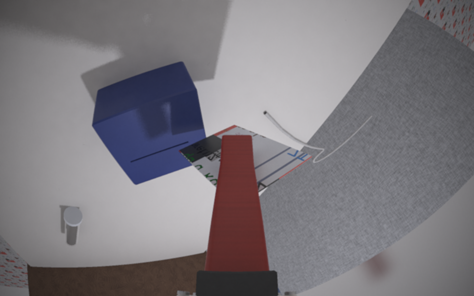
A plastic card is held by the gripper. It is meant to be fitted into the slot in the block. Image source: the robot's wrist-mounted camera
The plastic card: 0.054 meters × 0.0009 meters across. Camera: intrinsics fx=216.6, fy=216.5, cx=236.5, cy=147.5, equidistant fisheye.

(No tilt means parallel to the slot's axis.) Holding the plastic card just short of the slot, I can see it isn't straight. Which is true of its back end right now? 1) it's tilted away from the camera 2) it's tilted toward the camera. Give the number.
2
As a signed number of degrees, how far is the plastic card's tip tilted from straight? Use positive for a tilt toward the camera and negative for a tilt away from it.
-26°
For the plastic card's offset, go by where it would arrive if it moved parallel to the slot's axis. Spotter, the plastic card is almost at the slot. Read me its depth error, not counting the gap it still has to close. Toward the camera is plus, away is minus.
+7.3 mm
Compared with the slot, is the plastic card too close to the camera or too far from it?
Too close
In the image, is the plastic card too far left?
No
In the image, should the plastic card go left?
Yes
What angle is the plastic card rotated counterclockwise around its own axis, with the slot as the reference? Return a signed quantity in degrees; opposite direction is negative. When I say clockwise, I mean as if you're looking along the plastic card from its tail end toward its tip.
-2
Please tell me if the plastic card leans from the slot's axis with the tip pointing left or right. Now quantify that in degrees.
left, 13°
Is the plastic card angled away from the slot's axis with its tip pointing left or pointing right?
left
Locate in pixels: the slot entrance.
(158, 152)
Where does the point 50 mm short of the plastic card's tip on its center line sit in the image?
(240, 156)
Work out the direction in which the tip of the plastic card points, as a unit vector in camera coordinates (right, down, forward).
[-0.54, -0.29, 0.79]
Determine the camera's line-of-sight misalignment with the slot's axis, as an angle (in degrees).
48°
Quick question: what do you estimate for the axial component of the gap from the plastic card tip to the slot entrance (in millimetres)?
8.0 mm
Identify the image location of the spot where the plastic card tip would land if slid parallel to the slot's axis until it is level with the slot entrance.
(204, 130)
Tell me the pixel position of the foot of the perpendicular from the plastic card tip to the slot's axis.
(160, 159)
